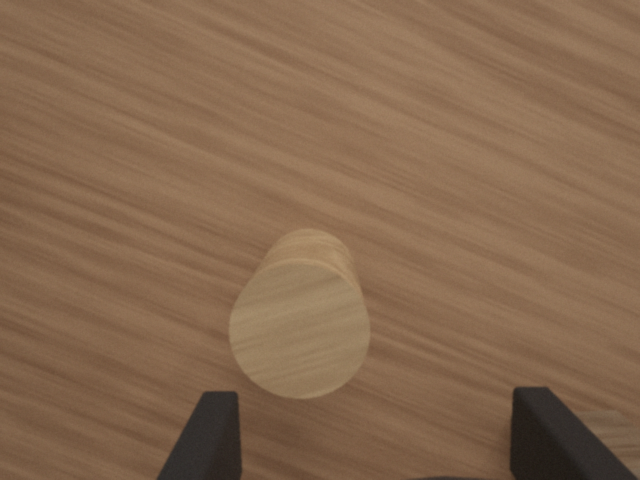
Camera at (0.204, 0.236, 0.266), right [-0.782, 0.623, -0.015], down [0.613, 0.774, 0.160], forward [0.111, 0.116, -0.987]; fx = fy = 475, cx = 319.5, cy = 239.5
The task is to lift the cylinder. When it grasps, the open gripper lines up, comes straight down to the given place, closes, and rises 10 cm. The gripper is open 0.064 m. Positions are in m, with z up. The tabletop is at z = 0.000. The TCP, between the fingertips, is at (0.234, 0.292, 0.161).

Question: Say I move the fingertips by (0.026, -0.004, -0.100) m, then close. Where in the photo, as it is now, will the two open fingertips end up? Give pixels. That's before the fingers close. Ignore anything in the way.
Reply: (230, 333) and (371, 331)

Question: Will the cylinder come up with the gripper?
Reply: Yes

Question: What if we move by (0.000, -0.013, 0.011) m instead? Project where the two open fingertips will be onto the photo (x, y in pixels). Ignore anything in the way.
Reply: (192, 416) and (494, 412)

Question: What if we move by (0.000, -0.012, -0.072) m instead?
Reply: (253, 304) and (419, 301)
